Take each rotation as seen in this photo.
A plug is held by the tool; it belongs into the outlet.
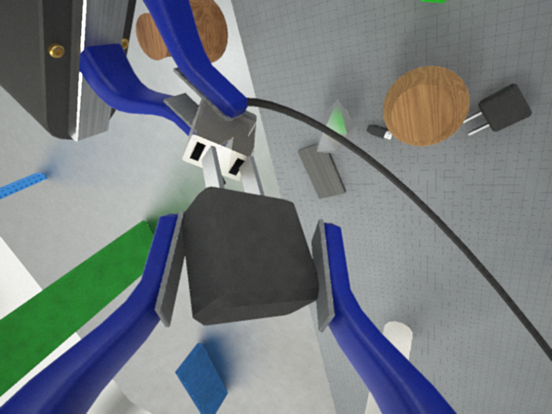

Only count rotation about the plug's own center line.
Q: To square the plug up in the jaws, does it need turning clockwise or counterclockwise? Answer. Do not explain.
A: counterclockwise
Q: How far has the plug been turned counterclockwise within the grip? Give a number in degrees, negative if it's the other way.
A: -31
